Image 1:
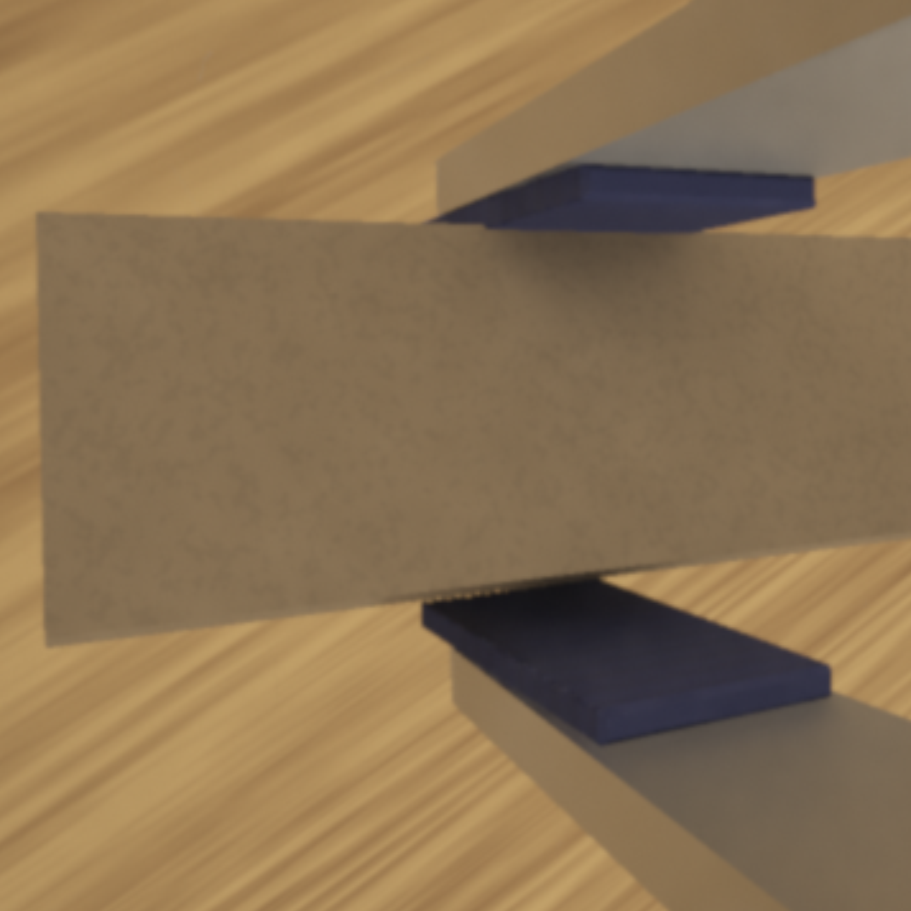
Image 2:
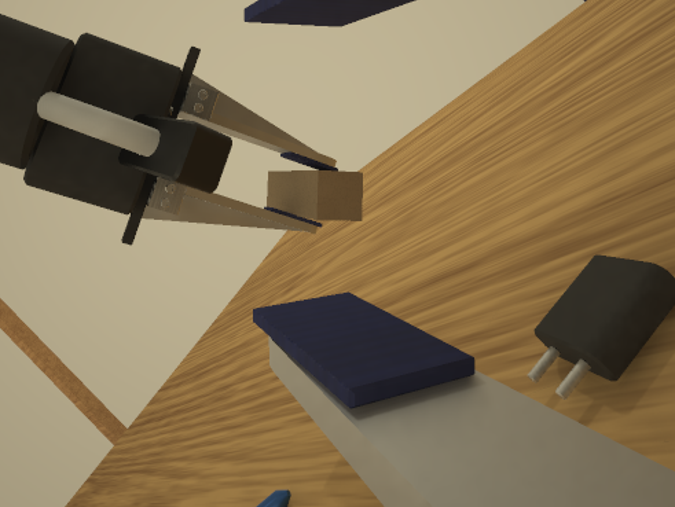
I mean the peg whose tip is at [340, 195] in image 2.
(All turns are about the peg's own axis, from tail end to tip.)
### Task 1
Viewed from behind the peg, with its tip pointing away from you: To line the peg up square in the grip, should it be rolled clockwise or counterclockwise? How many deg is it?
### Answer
Counterclockwise, 16°
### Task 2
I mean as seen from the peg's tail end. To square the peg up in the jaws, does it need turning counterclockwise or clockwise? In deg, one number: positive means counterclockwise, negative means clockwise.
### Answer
16
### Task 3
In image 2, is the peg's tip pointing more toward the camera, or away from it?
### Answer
Toward
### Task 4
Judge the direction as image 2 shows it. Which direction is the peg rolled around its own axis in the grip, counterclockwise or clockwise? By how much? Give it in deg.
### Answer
Counterclockwise, 16°
